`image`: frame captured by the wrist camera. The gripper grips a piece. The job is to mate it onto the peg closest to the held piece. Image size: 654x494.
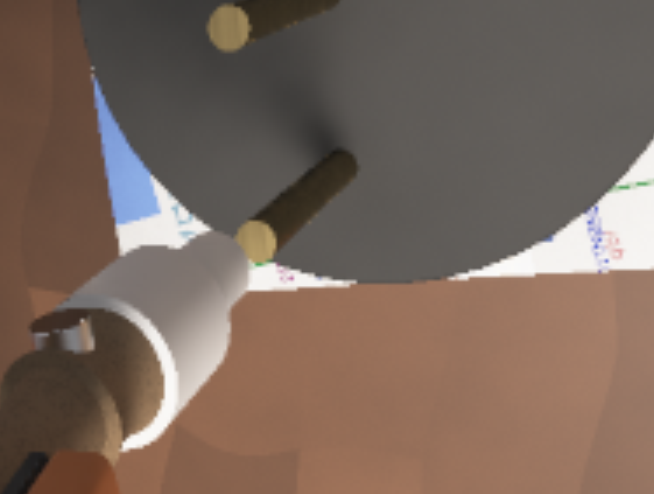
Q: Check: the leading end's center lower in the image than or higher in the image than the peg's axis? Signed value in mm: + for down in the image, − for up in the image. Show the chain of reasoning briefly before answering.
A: Leading end at x=216, y=268, peg at x=256, y=242
Gap along the axis ≈ 18.9 mm
Pushed straight on, it lands at x=254, y=233
Its miss has a component of 8.5 px up in the image
Scale that way ≈ 5.37 px/mm
Offset = 8.5 / 5.37 = 1.6 mm
Answer: -1.6
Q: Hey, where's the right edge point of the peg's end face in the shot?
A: x=275, y=240
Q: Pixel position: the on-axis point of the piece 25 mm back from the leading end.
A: x=155, y=325
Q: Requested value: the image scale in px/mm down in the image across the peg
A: 5.4
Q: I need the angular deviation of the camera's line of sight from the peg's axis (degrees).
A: 28
